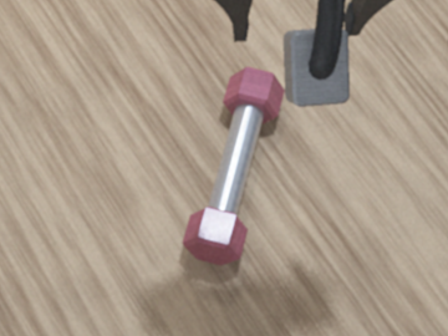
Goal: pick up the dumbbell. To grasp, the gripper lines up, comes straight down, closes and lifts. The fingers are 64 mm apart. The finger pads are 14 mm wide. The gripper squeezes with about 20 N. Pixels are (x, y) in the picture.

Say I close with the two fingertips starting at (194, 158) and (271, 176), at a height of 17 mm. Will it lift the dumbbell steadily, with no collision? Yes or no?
Yes
